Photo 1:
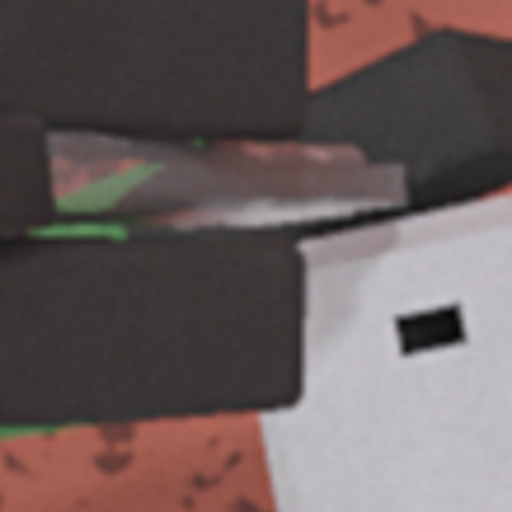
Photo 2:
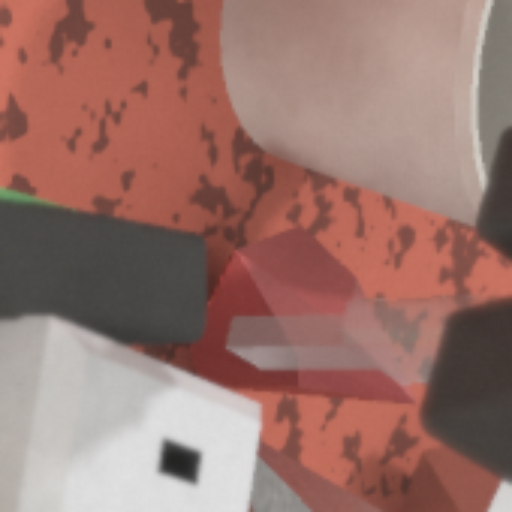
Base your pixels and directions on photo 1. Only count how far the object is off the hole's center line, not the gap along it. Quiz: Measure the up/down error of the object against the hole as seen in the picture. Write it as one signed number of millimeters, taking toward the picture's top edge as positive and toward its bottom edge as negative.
+7.2 mm

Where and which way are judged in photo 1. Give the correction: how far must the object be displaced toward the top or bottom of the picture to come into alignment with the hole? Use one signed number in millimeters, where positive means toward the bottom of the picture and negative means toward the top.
+7.2 mm

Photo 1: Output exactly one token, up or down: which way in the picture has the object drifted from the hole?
up

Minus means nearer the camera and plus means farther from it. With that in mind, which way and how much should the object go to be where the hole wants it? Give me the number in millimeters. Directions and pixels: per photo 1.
-1.6 mm

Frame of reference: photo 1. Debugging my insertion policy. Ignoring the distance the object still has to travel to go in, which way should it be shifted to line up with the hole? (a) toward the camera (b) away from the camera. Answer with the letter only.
a

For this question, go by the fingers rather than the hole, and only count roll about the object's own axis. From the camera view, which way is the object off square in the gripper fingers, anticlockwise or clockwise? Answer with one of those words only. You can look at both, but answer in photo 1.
anticlockwise
